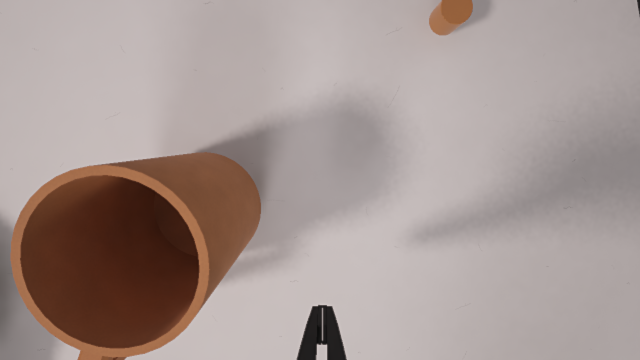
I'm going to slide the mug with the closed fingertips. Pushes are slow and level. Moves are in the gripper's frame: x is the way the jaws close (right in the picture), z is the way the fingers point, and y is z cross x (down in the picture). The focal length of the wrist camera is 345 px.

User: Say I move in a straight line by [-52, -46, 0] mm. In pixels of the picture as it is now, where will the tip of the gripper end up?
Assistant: [212, 217]

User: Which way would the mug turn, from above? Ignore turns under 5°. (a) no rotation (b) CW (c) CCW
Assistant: c

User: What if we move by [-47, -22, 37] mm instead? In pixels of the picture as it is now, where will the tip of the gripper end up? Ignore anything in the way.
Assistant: [242, 243]

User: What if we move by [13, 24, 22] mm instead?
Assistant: [345, 334]

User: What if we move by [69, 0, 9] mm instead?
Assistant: [460, 307]
